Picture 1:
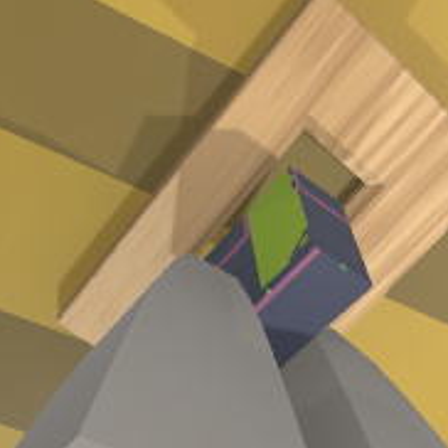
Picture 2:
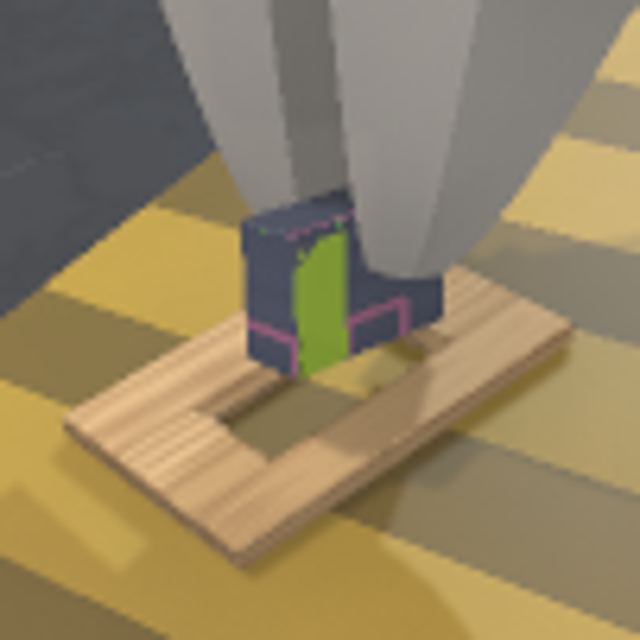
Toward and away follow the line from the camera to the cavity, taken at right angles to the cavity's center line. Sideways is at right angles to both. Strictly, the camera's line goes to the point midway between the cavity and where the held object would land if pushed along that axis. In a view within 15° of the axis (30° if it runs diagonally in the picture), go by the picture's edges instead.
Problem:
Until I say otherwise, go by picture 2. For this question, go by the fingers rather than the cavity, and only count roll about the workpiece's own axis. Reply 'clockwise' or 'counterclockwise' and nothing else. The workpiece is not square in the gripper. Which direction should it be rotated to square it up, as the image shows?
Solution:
counterclockwise

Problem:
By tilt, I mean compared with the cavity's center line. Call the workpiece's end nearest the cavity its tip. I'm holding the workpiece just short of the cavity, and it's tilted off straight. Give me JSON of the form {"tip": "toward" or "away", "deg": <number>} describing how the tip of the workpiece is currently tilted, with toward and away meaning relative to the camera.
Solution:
{"tip": "toward", "deg": 13}

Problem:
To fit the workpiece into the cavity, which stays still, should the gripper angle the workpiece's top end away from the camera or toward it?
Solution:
Angle the top end 13 degrees toward the camera.

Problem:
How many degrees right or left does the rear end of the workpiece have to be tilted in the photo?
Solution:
5° left.

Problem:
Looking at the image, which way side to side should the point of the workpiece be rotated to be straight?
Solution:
Right

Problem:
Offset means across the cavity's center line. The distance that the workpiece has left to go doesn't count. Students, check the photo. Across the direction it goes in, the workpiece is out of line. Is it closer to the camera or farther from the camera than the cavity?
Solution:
Closer

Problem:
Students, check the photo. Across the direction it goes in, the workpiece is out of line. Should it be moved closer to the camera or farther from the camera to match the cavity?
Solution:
Farther

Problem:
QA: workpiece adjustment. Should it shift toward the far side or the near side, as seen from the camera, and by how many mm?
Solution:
Far side, 1 mm

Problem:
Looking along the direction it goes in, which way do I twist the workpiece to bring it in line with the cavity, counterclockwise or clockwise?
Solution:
Twist it 3° clockwise.

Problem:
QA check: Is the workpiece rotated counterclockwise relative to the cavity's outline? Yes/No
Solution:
Yes

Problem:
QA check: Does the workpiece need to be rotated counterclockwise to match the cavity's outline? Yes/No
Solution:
No

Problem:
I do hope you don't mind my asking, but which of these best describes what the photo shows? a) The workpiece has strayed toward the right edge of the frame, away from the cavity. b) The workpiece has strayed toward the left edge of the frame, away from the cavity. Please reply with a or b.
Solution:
a

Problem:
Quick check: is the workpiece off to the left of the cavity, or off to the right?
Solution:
It's off to the right.

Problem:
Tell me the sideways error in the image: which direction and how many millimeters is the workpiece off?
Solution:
Right, 4 mm
